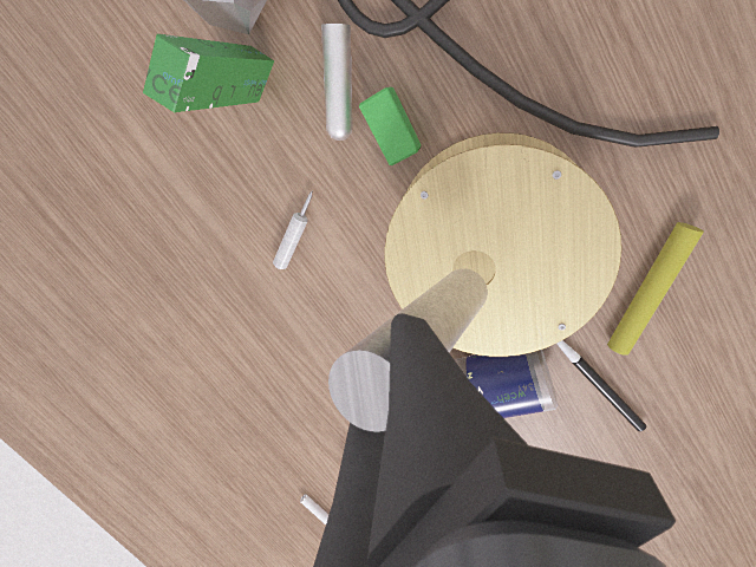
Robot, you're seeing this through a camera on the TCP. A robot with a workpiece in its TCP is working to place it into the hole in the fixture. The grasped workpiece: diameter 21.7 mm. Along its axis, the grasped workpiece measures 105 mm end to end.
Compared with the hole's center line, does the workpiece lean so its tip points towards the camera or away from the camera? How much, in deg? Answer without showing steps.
12.2 deg away
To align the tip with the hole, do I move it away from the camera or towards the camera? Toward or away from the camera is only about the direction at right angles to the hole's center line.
Away
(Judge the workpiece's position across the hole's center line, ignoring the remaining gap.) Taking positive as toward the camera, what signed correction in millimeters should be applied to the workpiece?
-2.2 mm
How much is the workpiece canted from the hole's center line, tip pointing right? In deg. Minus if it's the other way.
12.1
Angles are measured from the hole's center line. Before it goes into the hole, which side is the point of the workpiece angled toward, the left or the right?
It's angled toward the right.
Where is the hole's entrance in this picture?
x=473, y=270
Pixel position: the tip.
x=464, y=291
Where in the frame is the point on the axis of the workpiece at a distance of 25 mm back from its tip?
x=450, y=305
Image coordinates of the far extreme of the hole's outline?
x=473, y=289
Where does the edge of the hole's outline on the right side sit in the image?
x=495, y=270
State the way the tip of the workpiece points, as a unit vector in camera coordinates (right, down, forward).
[0.42, -0.22, 0.88]
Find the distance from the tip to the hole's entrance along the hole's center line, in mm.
29.4
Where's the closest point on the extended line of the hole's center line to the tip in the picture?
x=473, y=295
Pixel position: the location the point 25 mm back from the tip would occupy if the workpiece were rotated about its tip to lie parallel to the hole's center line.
x=462, y=318
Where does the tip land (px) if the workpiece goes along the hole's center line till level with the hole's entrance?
x=465, y=266
